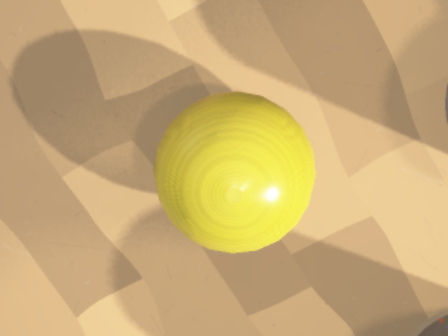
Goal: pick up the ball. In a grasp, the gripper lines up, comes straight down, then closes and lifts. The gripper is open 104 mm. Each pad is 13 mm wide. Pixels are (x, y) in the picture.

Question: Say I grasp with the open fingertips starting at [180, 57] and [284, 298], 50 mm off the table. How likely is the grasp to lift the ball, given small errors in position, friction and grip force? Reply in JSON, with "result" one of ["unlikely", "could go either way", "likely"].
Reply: {"result": "could go either way"}
